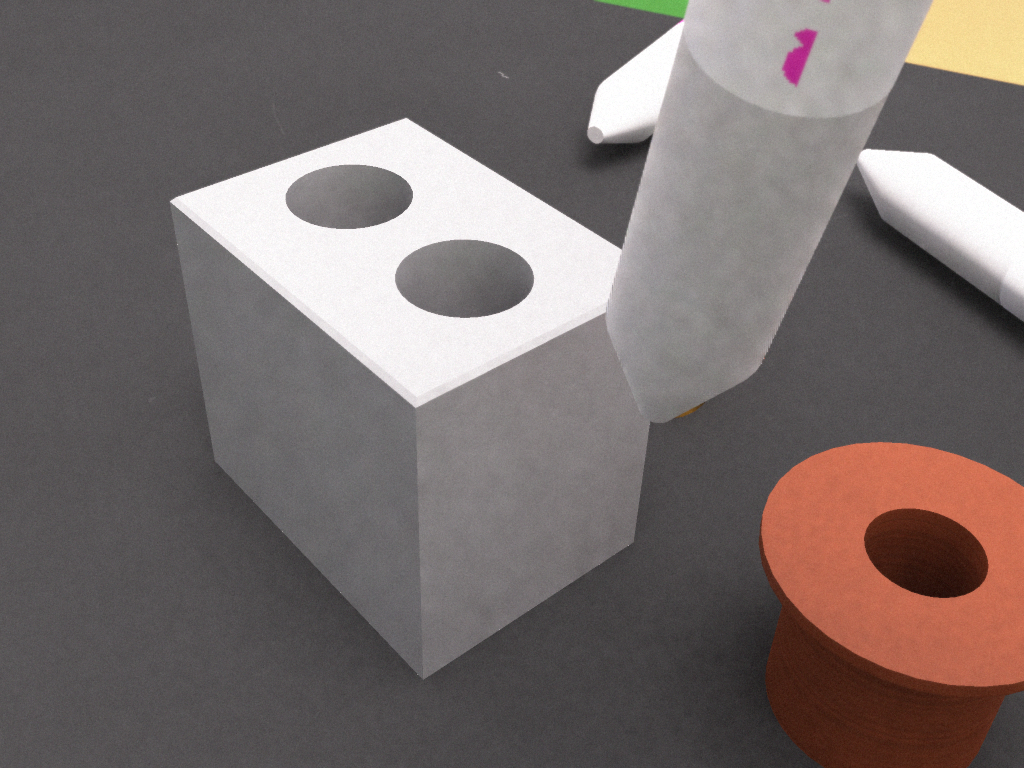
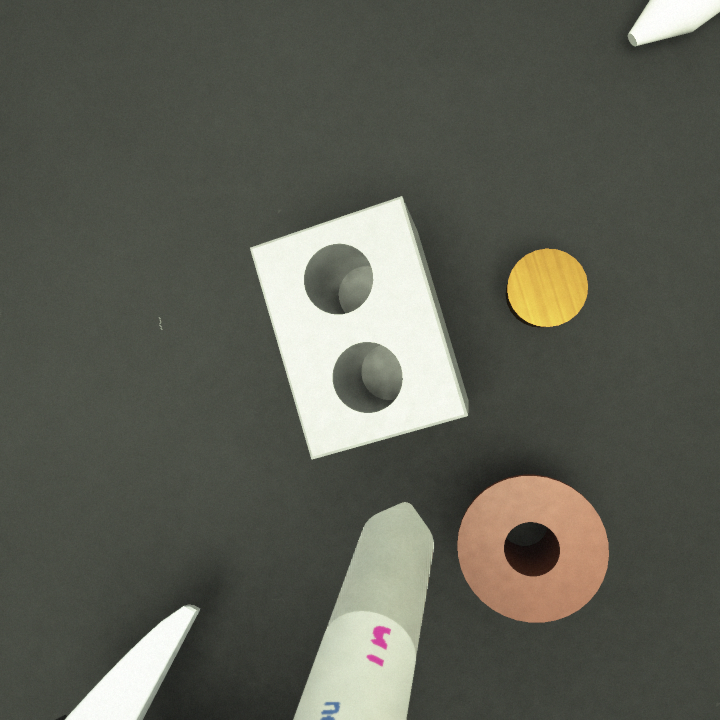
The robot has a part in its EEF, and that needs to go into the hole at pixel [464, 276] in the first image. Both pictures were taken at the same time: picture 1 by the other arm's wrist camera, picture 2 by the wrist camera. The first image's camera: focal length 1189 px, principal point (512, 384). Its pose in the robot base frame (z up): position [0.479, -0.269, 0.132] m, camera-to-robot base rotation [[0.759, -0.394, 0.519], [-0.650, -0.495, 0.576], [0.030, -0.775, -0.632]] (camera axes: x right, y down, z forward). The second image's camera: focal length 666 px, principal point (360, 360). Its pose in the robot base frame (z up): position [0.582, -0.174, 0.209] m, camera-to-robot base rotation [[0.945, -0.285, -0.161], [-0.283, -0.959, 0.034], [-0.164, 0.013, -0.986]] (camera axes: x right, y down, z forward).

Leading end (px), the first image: (656, 407)
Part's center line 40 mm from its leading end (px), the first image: (758, 131)
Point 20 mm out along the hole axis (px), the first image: (465, 130)
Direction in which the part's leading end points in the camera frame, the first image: [-0.11, 0.57, 0.81]
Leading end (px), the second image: (405, 509)
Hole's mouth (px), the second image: (367, 377)
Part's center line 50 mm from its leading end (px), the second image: (367, 656)
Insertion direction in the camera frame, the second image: [0.16, -0.01, 0.99]
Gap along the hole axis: 0.7 mm
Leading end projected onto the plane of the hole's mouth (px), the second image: (405, 509)
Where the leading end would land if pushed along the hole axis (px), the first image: (656, 412)
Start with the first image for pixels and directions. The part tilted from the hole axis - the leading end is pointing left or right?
Left
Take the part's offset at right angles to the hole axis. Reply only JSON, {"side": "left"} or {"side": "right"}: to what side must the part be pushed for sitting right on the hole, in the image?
{"side": "left"}
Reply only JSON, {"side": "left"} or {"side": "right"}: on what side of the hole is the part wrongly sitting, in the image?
{"side": "right"}
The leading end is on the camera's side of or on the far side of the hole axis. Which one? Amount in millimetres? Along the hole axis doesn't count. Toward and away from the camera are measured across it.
Camera's side, 23.7 mm
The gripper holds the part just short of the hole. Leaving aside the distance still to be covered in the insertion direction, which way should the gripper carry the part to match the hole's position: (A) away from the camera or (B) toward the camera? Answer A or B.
A
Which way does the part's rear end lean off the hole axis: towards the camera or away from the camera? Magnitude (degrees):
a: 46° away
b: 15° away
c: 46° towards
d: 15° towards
d
